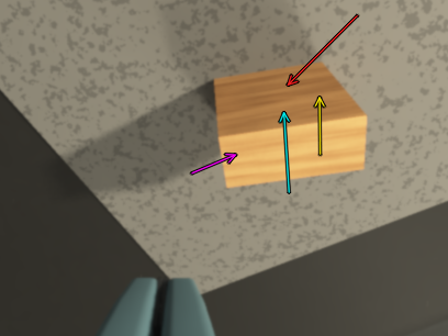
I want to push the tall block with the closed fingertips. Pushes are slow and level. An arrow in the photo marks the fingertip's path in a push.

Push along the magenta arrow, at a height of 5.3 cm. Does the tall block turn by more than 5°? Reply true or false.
false
